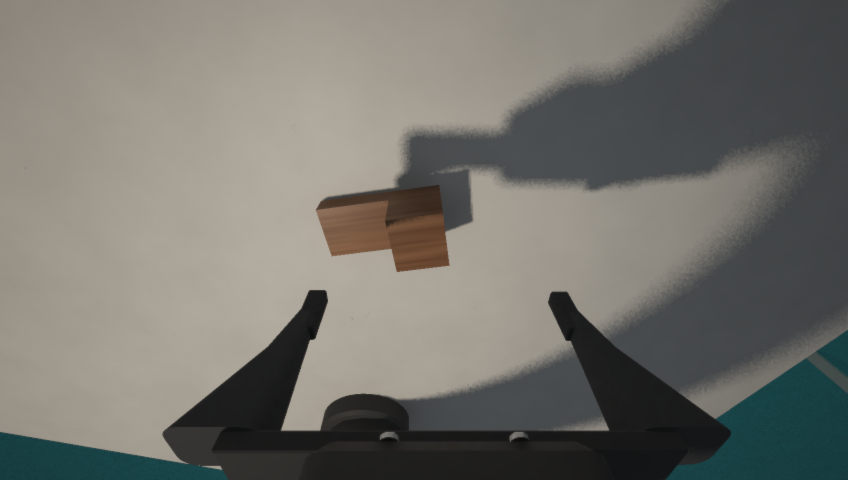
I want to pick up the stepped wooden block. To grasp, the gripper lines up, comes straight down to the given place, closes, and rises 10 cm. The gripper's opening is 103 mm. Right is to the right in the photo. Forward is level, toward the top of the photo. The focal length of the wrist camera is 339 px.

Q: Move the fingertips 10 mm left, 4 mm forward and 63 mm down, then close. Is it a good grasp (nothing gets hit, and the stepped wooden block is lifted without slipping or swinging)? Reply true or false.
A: true

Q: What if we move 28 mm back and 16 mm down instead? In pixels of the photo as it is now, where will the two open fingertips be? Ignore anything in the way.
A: (342, 314) and (529, 315)

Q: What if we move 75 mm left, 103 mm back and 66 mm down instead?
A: (271, 340) and (402, 341)

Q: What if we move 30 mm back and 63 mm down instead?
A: (356, 266) and (509, 268)

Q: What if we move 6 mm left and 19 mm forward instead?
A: (308, 263) and (544, 265)
